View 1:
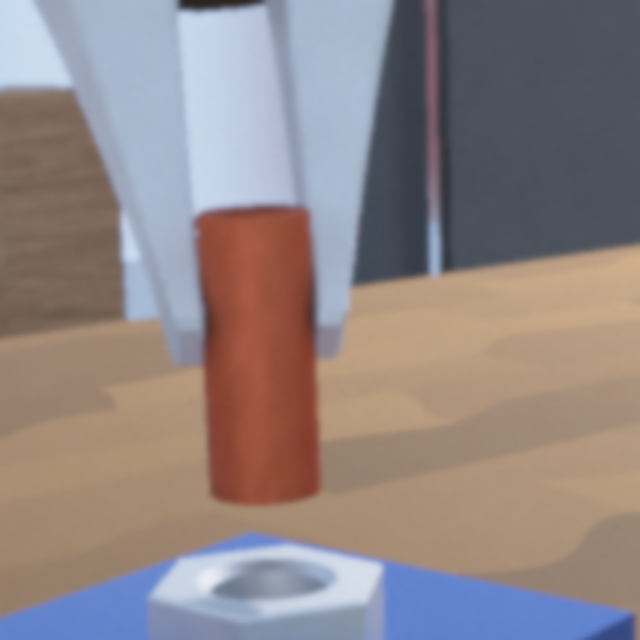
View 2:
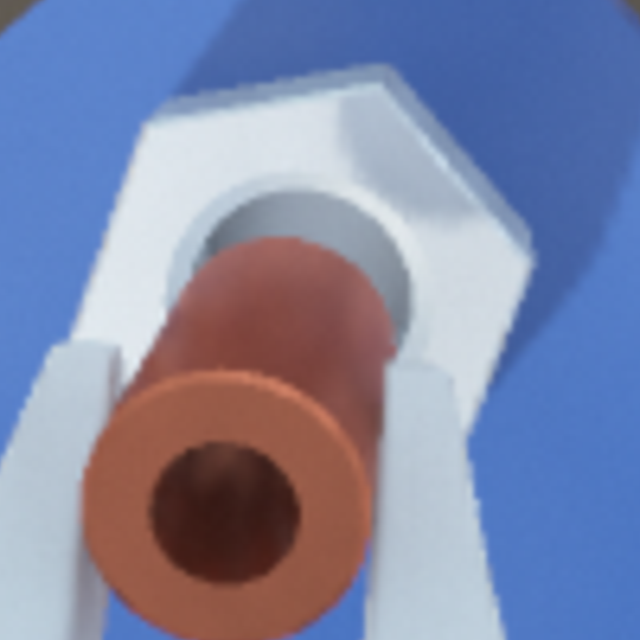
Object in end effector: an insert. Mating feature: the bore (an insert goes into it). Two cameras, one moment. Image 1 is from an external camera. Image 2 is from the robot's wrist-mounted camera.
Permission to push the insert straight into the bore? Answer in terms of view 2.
Yes. It's lined up and straight, so slide it straight in.
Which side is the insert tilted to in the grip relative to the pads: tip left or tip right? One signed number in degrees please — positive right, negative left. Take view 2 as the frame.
-1
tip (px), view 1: (265, 490)
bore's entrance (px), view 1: (267, 578)
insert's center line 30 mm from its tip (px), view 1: (253, 218)
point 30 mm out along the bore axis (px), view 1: (258, 311)
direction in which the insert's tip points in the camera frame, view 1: [0.04, 0.98, 0.21]
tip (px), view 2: (280, 348)
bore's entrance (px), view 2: (298, 304)
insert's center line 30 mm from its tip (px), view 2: (226, 507)
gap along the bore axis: 10.0 mm
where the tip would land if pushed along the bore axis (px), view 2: (295, 309)
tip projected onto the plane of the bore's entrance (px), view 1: (268, 577)
